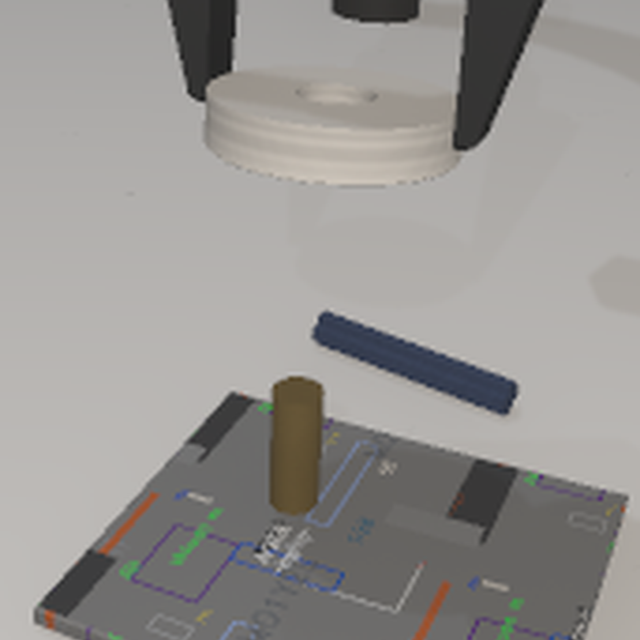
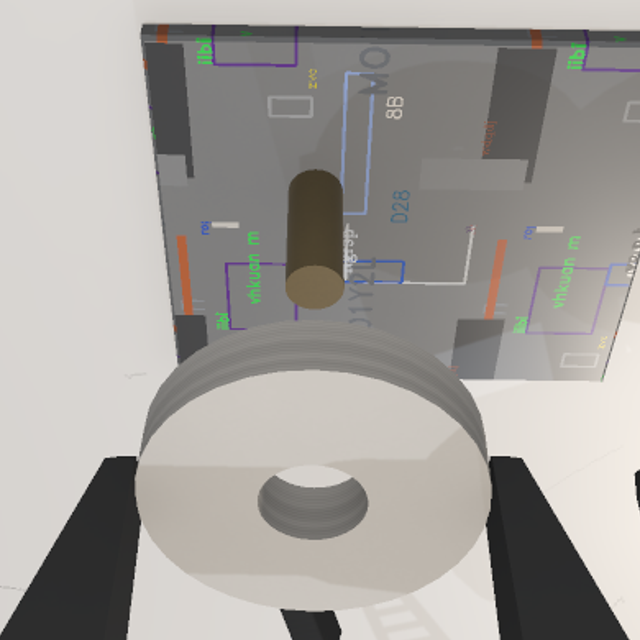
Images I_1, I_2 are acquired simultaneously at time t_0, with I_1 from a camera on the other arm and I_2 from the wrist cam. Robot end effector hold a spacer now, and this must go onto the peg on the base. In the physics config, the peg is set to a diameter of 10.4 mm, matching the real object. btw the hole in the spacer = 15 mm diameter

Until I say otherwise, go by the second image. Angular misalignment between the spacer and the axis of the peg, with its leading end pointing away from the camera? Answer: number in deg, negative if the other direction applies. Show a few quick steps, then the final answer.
If it were straight, the spacer would be seen about 51° from end-on
It's seen about 45° from end-on
Its back end leans 51 - 45 = 6° towards the camera, so its leading end points away from the camera
Final answer: 6
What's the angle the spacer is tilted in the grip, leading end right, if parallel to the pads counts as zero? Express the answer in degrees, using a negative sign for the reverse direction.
1
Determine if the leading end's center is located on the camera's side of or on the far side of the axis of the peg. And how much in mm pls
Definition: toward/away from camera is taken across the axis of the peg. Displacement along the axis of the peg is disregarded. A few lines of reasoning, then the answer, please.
The second image: leading end at (314, 451), peg at (314, 287)
The first image: leading end at (332, 146), peg at (298, 390)
Let g be the gap along the axis, d the offset away from the second image's camera, and s the offset to the right in the second image
s ≈ 0.1 mm
In the second image it looks 22.9 mm out along the axis: 0.67 g + 0.74 d = 22.9
In the first image it looks 45.2 mm out along the axis: 0.84 g - 0.51 d - 0.2 s = 45.2
Solving: g = 46.9 mm, d = -11.5 mm
Final answer: camera's side, 11.5 mm
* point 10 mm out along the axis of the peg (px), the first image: (300, 346)
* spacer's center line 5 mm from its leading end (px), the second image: (313, 477)
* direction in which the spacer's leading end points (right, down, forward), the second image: [0.02, -0.70, 0.71]
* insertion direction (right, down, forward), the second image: [0.01, -0.77, 0.64]
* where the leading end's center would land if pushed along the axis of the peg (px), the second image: (316, 235)
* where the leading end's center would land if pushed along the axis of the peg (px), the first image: (321, 362)
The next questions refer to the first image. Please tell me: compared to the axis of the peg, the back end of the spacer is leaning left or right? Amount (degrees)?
right, 1°
